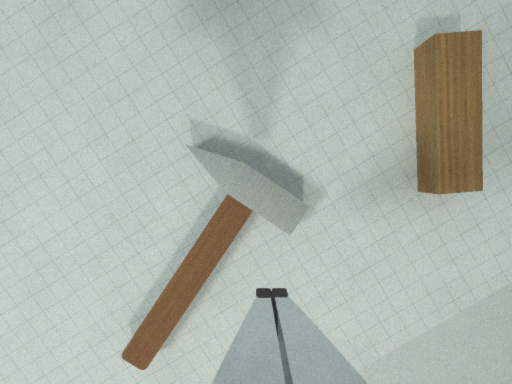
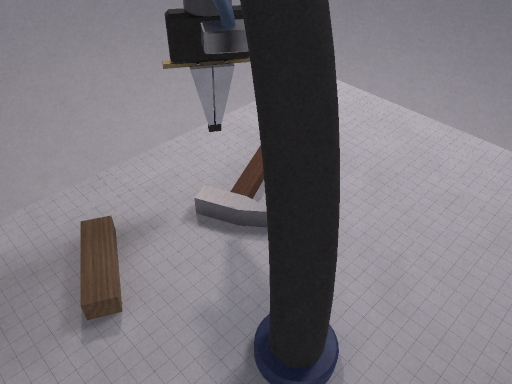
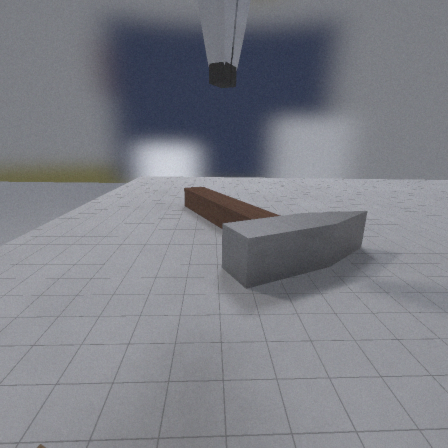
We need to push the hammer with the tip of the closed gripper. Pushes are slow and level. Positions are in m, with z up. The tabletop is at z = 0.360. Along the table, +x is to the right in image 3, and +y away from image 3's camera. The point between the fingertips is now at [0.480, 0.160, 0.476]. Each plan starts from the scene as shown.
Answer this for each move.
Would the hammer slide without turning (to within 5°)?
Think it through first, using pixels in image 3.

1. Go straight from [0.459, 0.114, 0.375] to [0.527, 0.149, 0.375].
Center of mass: [285, 238]
Path: [184, 257] to [286, 239]
Looking along the push, its line passes 0.002 m right of the center of mass.
That leaves almost no lever to turn it.
Answer: Yes.

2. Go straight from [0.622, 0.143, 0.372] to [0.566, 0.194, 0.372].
Center of mass: [285, 238]
Path: [425, 249] to [319, 225]
Looking along the push, its line passes 0.058 m right of the center of mass.
Pushing on the right turns it counterclockwise.
Answer: No.
